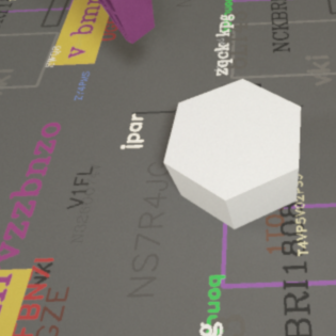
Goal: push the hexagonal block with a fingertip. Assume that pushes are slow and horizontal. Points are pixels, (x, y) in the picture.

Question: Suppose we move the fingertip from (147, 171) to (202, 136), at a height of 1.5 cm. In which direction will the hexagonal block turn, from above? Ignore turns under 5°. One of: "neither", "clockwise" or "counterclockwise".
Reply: clockwise
